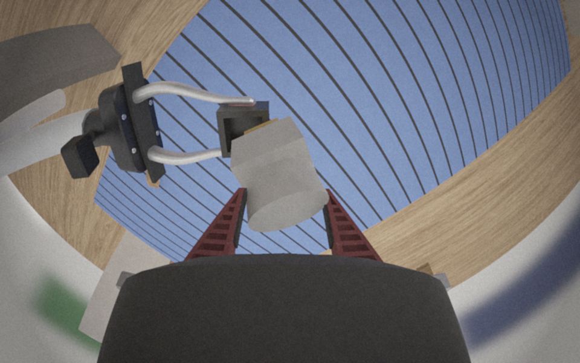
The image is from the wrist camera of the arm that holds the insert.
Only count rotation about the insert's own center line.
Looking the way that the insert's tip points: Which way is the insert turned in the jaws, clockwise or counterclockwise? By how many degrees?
counterclockwise, 20.9°

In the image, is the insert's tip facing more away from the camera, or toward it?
away

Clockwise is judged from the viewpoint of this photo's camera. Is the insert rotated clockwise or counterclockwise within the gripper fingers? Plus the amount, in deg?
counterclockwise, 20.9°

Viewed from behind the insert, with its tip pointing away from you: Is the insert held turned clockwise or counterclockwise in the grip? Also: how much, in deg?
counterclockwise, 20.9°
